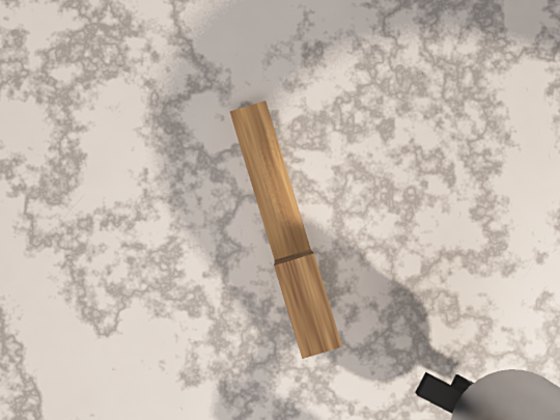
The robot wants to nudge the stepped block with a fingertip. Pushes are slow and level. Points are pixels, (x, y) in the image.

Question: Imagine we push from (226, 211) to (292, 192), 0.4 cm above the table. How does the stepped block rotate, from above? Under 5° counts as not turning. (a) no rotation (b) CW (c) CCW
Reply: b
